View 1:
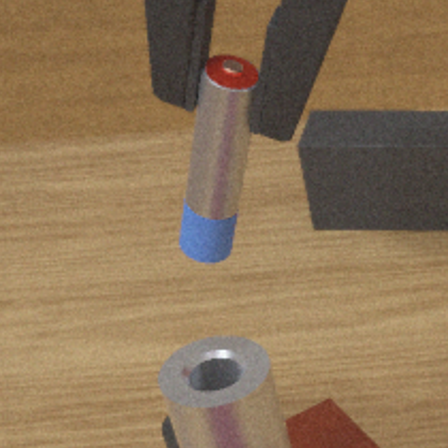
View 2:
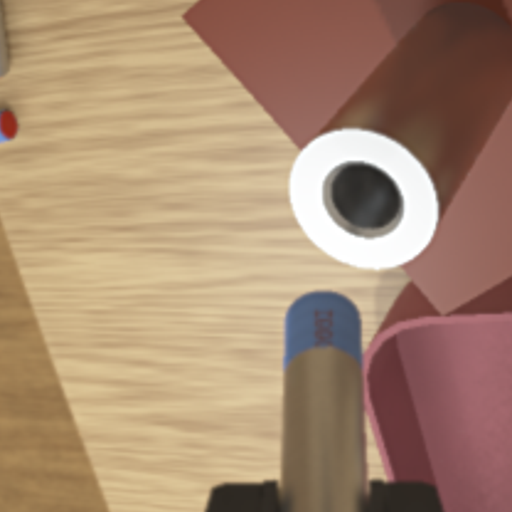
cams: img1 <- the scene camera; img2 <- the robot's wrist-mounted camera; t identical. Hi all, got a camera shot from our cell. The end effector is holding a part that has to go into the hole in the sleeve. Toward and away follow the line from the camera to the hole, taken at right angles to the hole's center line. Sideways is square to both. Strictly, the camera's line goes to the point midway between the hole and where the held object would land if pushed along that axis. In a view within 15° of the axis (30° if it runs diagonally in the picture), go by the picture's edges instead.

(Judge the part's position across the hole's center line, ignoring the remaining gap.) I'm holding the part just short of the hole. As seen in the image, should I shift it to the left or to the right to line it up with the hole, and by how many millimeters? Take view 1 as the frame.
To the left, 5.2 mm

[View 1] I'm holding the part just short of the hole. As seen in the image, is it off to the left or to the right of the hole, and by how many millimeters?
To the right, 5.2 mm

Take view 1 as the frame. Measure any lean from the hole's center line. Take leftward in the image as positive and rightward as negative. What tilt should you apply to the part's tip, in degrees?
-17°

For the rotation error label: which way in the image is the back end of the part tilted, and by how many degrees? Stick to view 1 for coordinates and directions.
Right, 17°

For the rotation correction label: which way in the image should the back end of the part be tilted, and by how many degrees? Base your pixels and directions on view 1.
Left, 17°

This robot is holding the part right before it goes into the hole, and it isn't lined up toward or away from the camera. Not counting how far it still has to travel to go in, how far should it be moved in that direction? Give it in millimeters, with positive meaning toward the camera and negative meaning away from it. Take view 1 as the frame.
-2.5 mm

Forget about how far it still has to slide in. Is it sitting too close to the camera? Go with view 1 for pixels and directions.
Yes

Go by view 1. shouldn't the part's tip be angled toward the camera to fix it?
yes
